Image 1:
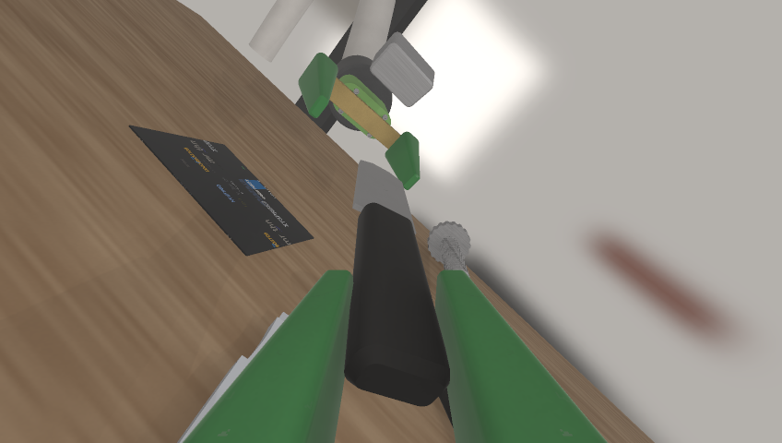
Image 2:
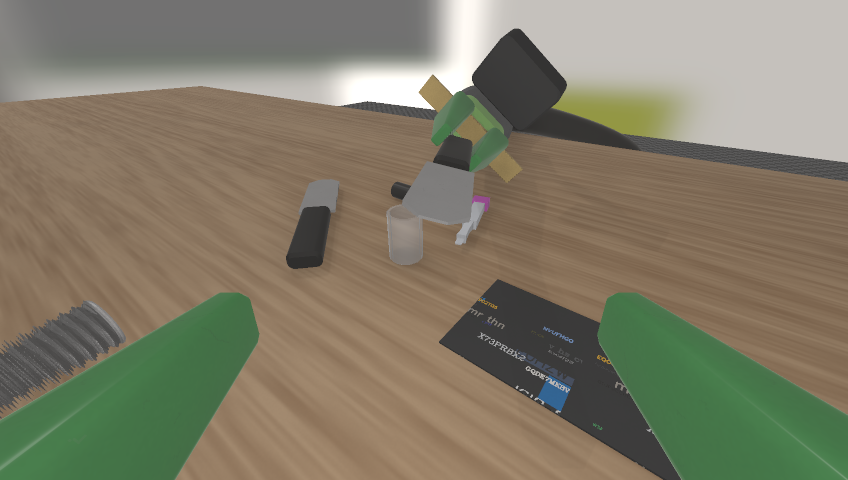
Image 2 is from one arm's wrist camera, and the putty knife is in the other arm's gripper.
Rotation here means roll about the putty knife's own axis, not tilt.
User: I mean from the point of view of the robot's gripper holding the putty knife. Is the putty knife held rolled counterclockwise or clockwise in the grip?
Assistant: Clockwise
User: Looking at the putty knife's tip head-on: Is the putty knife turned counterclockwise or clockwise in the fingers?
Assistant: Counterclockwise
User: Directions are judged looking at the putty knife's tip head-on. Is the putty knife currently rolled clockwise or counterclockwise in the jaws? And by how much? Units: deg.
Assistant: Counterclockwise, 30 degrees
